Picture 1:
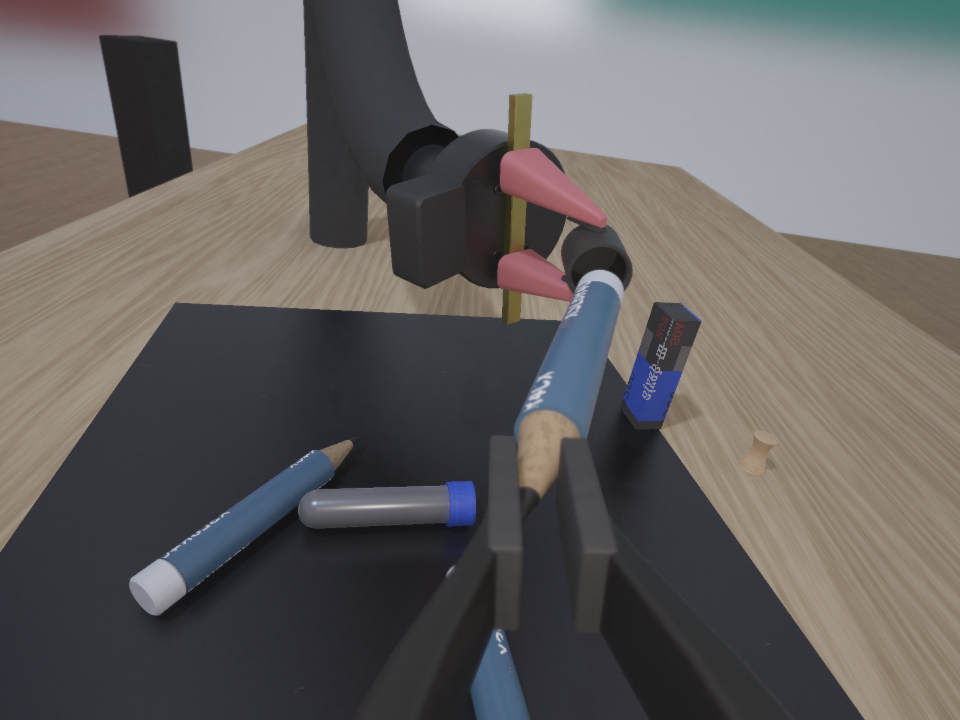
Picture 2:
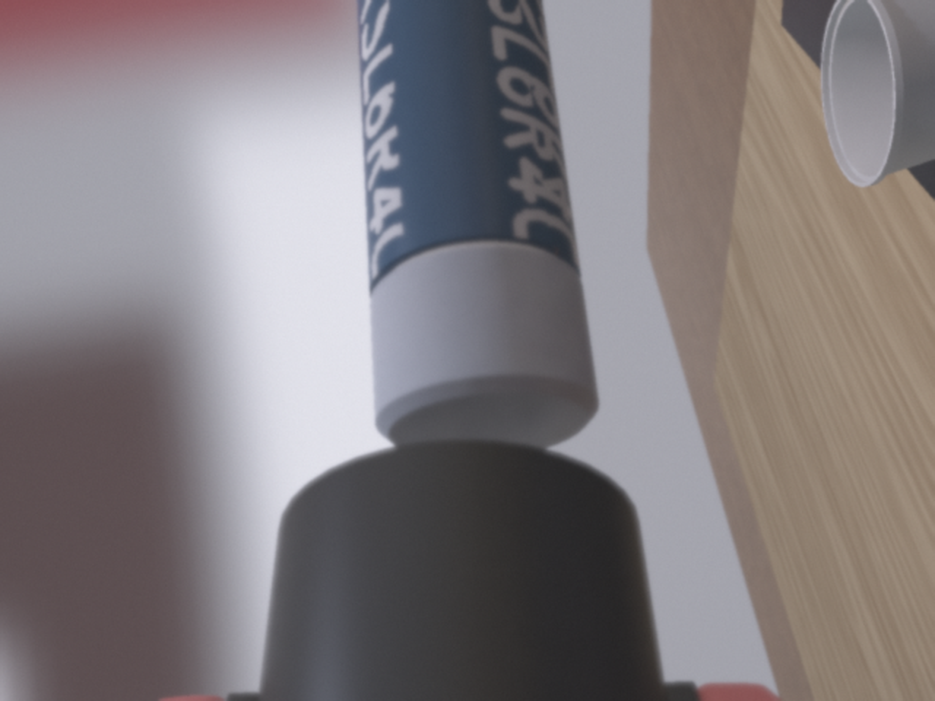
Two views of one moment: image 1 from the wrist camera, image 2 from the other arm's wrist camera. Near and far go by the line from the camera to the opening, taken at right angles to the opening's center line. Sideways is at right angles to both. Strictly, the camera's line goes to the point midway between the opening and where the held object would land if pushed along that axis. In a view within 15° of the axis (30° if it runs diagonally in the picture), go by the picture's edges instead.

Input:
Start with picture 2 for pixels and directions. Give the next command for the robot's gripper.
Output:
Swing the held marker's rear end 2.9° to the right and 16.6° away from the viewer, pivoting on its leading end. Move the held marker 0.0025 m to the left. Then slide it straight in.

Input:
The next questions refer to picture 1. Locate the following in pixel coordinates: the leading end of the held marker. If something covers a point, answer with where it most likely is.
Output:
[600, 290]

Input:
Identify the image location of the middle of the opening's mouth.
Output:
[599, 274]

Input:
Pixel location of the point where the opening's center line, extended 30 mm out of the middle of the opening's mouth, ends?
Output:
[611, 309]

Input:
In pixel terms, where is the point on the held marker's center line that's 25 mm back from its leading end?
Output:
[591, 316]

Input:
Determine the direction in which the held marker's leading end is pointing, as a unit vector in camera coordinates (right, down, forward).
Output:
[0.31, -0.48, 0.82]

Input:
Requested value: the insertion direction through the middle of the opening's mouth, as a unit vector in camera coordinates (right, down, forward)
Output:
[0.03, -0.56, 0.83]

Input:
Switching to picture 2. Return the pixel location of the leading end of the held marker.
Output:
[488, 429]

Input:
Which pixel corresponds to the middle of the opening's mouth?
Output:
[459, 542]

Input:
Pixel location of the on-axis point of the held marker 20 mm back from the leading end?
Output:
[469, 218]

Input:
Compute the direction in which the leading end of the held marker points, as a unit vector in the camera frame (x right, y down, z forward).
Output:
[0.08, 0.92, -0.39]

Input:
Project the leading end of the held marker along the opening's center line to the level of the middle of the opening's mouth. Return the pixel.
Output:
[493, 536]

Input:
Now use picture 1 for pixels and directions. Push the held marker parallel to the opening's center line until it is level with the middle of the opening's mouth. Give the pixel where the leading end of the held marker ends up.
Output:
[596, 280]
